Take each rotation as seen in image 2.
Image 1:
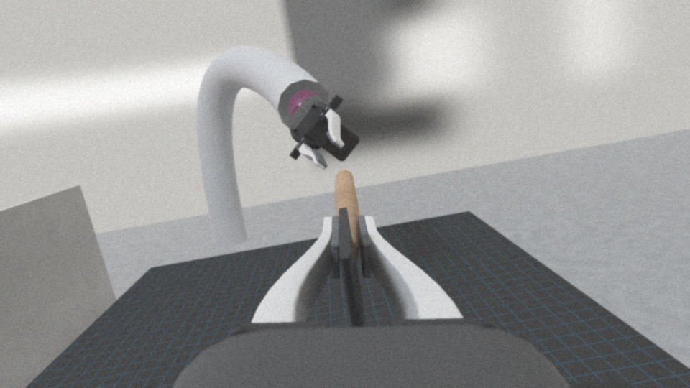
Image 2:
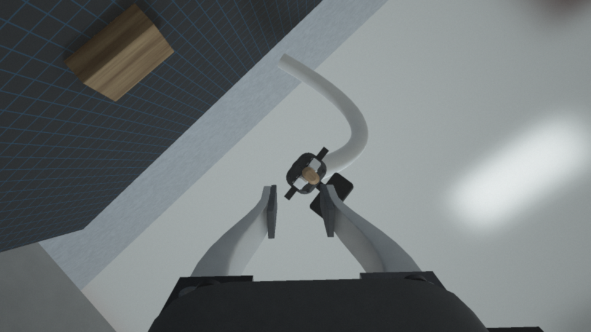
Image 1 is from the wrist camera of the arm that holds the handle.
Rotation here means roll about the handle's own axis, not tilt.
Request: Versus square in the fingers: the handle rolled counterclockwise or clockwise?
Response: clockwise
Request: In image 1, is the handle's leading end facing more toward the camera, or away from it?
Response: away
